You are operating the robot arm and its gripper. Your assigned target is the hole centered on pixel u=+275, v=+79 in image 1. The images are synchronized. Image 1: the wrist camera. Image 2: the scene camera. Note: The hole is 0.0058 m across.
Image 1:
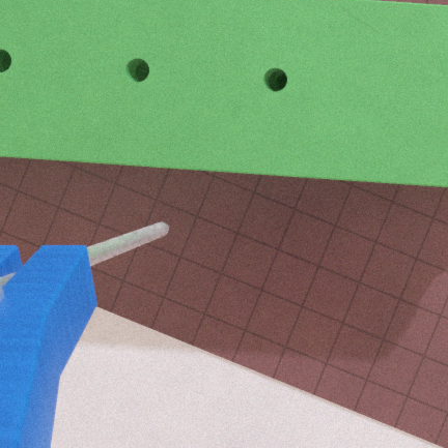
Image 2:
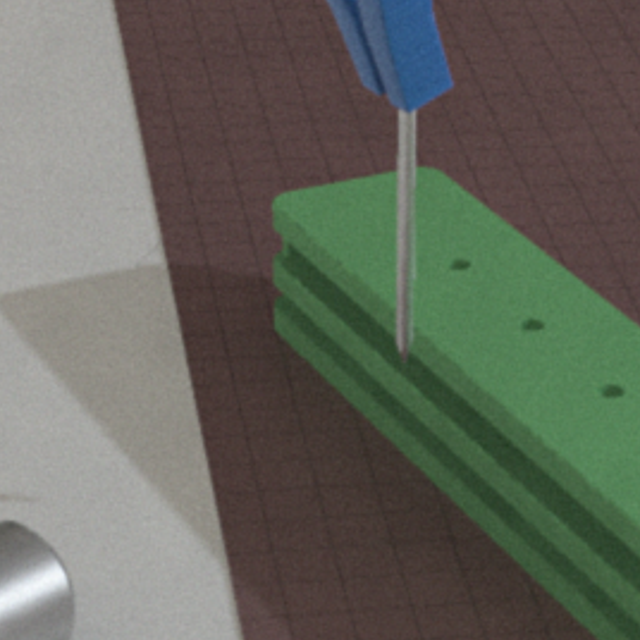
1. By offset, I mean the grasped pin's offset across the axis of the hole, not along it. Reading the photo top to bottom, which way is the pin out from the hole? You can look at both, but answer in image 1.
Toward the bottom

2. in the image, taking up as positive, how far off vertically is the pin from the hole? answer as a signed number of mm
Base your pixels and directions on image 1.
-35.1 mm
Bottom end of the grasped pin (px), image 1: [168, 226]
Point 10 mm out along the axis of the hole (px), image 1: [267, 76]
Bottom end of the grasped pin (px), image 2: [404, 362]
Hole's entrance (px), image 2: [611, 391]
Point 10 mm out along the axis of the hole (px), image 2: [613, 347]
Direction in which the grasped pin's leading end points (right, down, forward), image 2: [-0.03, 0.85, 0.53]
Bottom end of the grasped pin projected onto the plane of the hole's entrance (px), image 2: [404, 382]
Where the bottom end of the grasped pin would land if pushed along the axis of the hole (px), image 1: [175, 224]

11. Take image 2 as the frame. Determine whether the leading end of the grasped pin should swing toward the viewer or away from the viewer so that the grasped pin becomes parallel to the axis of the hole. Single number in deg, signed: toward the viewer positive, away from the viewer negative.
0

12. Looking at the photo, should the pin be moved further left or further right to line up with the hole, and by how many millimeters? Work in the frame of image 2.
Further right, 42.7 mm

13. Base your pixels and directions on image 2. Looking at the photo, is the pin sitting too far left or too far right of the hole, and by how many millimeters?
Too far left, 42.7 mm
